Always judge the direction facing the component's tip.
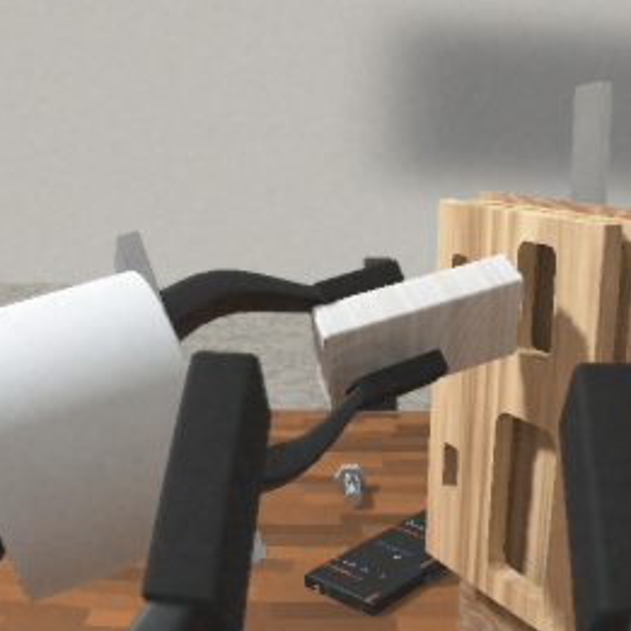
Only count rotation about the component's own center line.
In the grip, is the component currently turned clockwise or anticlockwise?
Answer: clockwise
